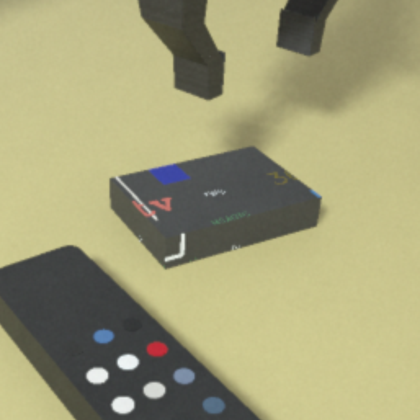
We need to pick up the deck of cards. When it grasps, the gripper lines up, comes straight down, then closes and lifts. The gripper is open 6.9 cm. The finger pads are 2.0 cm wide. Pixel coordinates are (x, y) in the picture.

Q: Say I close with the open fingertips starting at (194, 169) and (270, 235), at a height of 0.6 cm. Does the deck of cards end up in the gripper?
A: Yes
